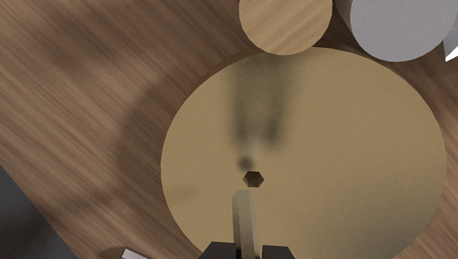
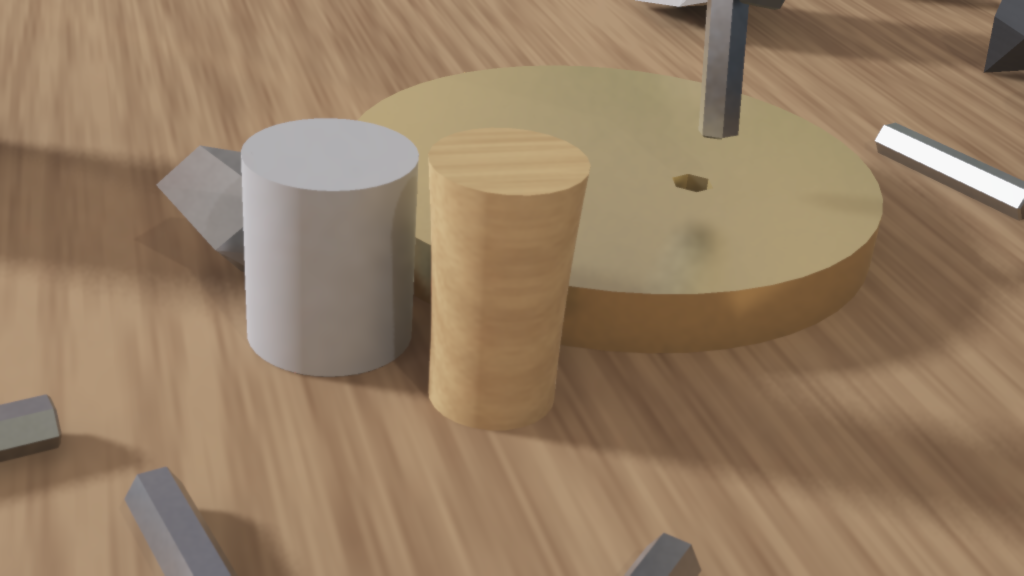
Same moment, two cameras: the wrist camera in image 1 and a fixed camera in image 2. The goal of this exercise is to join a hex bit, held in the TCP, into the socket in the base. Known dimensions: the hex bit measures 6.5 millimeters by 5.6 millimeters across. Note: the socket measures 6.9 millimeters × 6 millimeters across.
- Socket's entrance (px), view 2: [692, 182]
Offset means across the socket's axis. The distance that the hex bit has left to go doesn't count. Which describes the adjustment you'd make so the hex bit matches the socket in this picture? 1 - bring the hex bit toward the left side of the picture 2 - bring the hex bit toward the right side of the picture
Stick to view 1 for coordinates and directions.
2
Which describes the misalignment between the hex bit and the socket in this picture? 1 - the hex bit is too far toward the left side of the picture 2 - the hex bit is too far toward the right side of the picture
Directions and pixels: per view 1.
1
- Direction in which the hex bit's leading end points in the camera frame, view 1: [-0.03, -0.54, 0.84]
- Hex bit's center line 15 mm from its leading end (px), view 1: [245, 233]
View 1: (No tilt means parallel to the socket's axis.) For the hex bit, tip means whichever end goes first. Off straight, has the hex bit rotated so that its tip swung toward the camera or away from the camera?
Toward the camera
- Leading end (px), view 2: [718, 135]
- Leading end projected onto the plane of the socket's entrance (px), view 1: [244, 179]
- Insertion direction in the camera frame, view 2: [-0.07, 0.86, 0.50]
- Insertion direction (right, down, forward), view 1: [0.08, -0.45, 0.89]
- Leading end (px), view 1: [242, 196]
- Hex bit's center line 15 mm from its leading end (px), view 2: [725, 38]
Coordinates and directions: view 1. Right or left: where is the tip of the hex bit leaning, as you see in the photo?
left
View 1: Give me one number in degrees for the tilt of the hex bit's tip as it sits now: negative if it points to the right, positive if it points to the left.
+7°
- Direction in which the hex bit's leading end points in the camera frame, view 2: [-0.01, 0.93, 0.37]
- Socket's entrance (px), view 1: [253, 179]
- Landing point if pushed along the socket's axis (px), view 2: [709, 186]
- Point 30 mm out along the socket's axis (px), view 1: [248, 245]
